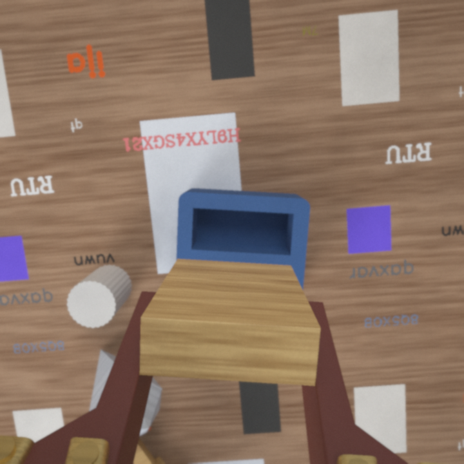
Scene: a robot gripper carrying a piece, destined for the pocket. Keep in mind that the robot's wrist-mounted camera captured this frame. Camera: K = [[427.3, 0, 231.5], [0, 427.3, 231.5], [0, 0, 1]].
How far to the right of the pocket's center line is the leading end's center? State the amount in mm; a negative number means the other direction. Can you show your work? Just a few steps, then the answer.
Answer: Leading end at (233, 280), pocket at (242, 231)
Gap along the axis ≈ 42.4 mm
Pushed straight in, it lands at (234, 253)
Its miss has a component of 7.4 px left
Scale that way ≈ 2.31 px/mm
Offset = 7.4 / 2.31 = 3.2 mm
=> -3.2

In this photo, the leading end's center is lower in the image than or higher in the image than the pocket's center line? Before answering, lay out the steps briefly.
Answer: Leading end at (233, 280), pocket at (242, 231)
Gap along the axis ≈ 42.4 mm
Pushed straight in, it lands at (234, 253)
Its miss has a component of 21.6 px toward the bottom of the picture
Scale that way ≈ 2.26 px/mm
Offset = 21.6 / 2.26 = 9.6 mm
=> Lower

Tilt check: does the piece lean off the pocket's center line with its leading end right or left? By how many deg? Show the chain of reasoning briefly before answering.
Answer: Leading end at (233, 280)
50 mm back along its center line: (229, 344)
If it were straight, that would be at (229, 344)
The difference has a component of 0.0 px right
At about 4.49 px/mm, that's 0.0 / 4.49 = 0.0 mm
Its rear end leans asin(0.0 / 50) = 0° that way
=> 0°

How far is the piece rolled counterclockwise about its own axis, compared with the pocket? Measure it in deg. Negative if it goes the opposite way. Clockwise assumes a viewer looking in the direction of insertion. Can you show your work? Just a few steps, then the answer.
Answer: Across its leading end, its midline runs from (176, 277) to (289, 284)
Matched to the pocket, that would run from (176, 277) to (289, 284)
So it's rolled about 0°
=> 0

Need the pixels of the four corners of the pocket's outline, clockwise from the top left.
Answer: (193, 207), (293, 213), (290, 255), (191, 249)

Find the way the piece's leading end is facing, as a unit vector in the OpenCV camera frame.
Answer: [0.02, -0.17, 0.99]
